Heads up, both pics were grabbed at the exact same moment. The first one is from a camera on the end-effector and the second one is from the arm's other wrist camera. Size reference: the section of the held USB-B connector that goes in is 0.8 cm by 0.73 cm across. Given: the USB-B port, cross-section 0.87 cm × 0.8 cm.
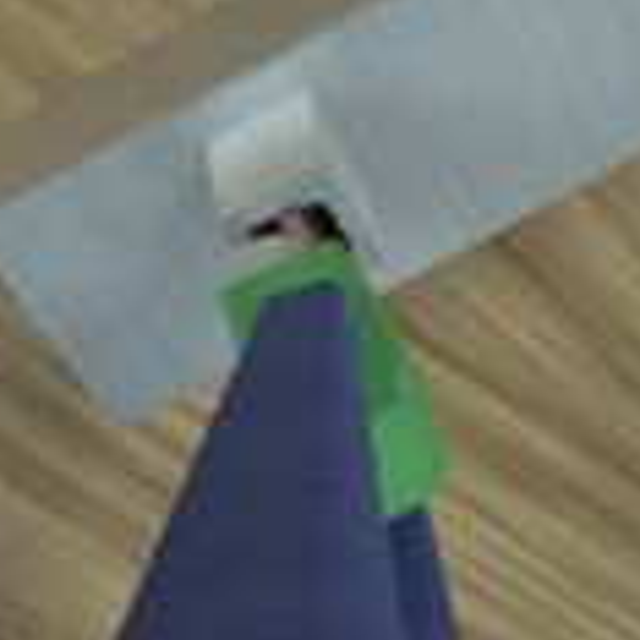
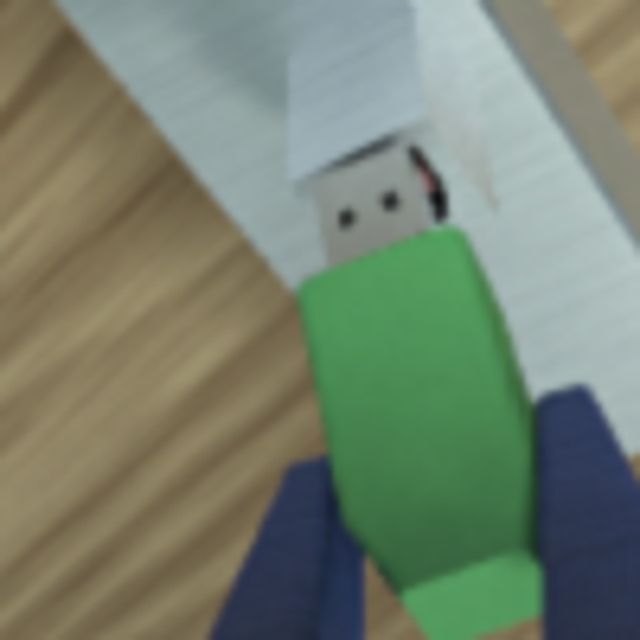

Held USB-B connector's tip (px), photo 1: (276, 272)
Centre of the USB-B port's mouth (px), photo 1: (304, 243)
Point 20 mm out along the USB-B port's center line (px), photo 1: (329, 357)
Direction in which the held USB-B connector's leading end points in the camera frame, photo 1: [-0.23, -0.31, 0.92]
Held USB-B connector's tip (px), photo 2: (371, 190)
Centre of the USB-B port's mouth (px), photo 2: (393, 200)
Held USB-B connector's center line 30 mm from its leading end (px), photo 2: (451, 490)
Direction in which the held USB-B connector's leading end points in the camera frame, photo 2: [-0.21, -0.67, 0.71]
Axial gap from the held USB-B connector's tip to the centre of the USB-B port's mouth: 2.2 mm
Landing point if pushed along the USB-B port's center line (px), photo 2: (370, 173)
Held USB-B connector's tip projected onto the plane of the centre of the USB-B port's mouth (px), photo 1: (274, 261)

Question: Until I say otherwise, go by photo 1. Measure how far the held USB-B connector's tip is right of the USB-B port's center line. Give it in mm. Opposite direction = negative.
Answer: -3.1

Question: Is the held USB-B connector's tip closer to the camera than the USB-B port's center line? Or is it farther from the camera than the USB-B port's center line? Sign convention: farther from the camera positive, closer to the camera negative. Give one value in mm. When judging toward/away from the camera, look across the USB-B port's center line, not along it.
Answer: 1.3

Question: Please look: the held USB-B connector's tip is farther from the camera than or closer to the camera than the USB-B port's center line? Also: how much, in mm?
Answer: Farther, 1.3 mm

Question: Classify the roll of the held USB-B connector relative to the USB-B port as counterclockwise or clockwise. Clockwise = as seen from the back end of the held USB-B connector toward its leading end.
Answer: Clockwise

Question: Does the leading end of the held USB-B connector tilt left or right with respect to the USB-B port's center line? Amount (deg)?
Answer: Left, 7°

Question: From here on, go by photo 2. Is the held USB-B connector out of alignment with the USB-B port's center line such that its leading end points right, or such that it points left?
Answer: Left
